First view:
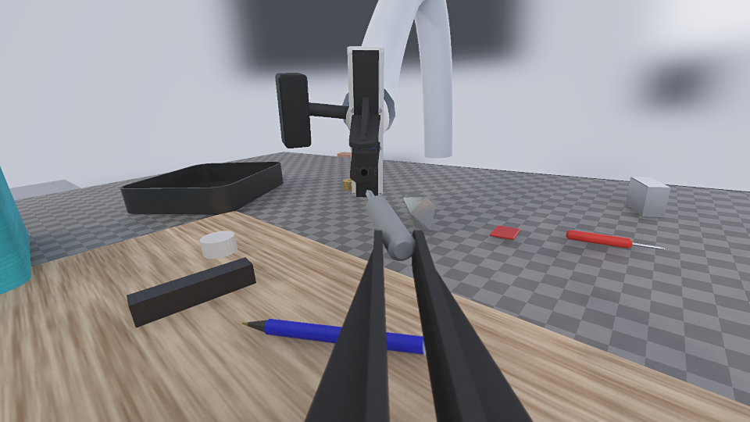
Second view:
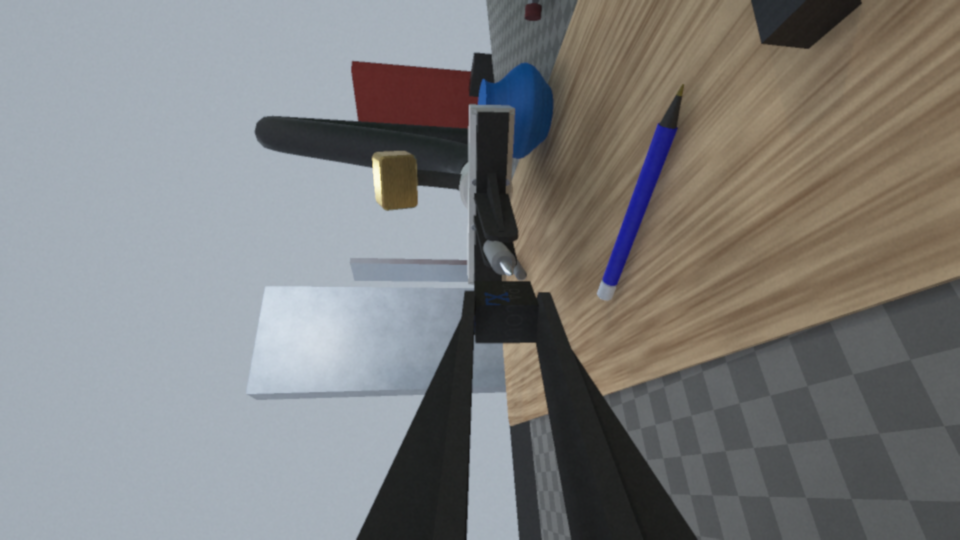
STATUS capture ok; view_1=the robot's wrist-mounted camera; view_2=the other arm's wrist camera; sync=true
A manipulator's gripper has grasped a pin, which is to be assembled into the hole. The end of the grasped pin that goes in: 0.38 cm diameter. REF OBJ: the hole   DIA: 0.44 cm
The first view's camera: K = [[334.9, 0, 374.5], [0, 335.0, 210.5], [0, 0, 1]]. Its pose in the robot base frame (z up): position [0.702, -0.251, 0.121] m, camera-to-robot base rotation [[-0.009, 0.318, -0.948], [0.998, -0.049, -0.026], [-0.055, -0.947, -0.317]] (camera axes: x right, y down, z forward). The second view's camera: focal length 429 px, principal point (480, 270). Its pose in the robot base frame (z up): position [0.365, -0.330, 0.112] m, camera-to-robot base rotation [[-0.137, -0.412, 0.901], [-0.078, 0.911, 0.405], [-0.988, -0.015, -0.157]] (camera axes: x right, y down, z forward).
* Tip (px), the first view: (367, 190)
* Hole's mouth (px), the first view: (364, 172)
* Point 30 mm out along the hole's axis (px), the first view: (362, 188)
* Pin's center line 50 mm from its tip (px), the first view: (389, 226)
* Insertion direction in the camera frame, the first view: [0.00, -0.40, 0.92]
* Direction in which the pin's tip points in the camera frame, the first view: [-0.21, -0.37, 0.90]
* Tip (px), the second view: (511, 274)
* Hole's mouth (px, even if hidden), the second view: (510, 296)
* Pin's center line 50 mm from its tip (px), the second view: (497, 254)
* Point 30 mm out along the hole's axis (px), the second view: (501, 262)
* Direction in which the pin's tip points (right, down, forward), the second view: [0.07, 0.20, -0.98]
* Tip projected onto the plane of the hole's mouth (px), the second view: (519, 302)
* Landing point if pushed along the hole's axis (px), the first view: (368, 177)

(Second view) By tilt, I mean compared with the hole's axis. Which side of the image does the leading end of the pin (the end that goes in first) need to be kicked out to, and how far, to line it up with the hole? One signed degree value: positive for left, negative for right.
4.6°

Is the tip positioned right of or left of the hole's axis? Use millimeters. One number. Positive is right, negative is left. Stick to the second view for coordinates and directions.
2.6

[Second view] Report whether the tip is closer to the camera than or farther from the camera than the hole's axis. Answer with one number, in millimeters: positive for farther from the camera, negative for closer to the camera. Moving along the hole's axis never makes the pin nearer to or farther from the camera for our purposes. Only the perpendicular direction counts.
3.3

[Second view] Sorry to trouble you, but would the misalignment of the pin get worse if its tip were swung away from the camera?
No

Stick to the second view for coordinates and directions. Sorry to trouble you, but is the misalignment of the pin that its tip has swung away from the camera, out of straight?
No

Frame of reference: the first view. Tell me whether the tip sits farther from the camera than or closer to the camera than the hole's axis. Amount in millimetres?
Farther, 3.2 mm
